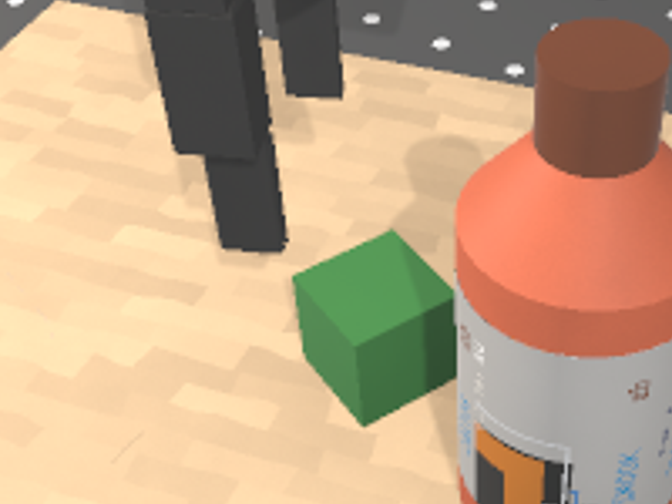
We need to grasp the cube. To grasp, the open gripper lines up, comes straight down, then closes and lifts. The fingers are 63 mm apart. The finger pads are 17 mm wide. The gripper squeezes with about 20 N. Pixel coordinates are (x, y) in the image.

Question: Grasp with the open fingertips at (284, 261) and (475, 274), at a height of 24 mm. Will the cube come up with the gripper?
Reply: No.
